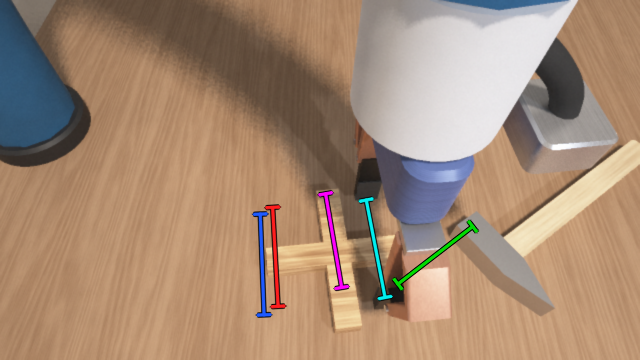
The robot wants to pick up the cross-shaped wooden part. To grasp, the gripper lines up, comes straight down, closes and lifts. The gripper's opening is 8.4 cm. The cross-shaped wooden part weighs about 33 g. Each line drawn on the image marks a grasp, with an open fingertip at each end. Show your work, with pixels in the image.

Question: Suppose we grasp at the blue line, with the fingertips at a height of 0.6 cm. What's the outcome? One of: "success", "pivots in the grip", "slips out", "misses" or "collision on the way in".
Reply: Open fingertips: (260, 214) and (264, 314)
Way in: clear.
The fingers overlap it by 0.8 cm from their tips.
Width at the pads: 1.8 cm
Once gripped, the pads press on it head-on.
Weight: about 33 g
Center of mass: (336, 255), 5.3 cm horizontally from the middle of where it's gripped
The pads can hold that.
Answer: success
